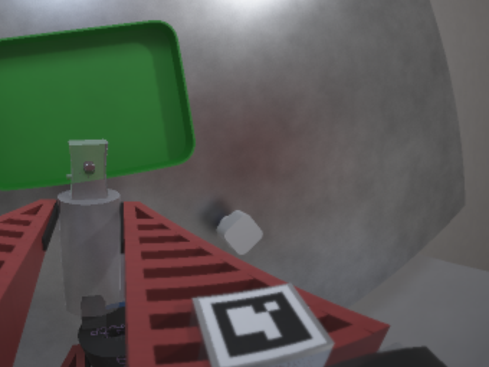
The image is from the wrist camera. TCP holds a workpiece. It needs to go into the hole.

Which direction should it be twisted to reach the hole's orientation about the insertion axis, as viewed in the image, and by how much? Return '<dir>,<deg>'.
clockwise,13

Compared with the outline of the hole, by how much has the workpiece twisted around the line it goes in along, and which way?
Anticlockwise, 13°.

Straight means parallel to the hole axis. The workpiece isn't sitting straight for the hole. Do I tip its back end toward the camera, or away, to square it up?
Away

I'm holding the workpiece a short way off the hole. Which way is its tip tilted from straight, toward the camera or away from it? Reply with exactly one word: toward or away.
away

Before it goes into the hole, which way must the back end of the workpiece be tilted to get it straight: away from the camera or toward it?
The back end must be tilted 5° away from the camera.

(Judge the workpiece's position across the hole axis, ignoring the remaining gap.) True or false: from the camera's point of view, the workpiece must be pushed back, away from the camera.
False

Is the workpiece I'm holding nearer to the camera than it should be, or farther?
It's farther than it should be.

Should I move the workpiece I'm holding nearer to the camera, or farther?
I should move it nearer.

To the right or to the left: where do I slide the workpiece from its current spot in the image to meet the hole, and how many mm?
To the right, 6.2 mm

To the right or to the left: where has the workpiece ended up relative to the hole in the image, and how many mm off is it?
To the left, 6.2 mm

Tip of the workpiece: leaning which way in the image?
Left
